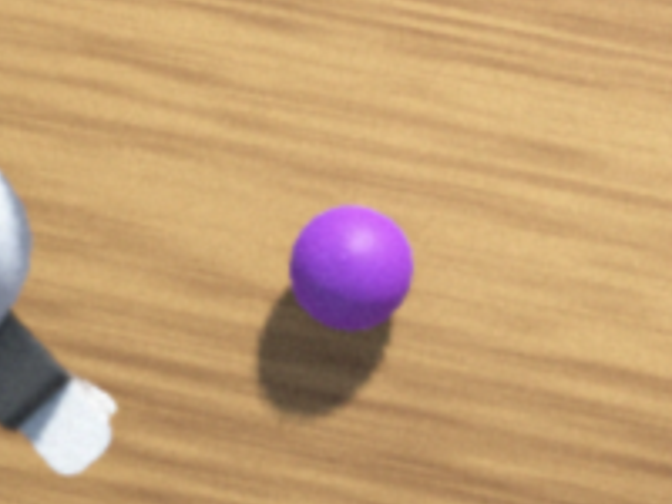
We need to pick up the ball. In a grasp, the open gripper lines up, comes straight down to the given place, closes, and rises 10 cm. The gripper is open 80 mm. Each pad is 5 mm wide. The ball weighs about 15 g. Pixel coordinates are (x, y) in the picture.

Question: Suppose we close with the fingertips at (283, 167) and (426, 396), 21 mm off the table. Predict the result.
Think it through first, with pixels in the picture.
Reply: Way in: clear.
The fingers overlap it by 15 mm from their tips.
Width at the pads: 34 mm
Once gripped, the pads press on it about 10° from head-on.
Weight: about 15 g
Center of mass: (351, 268), 1 mm horizontally from the middle of where it's gripped
The pads can hold that.
Answer: It's held firmly, and lifts cleanly.
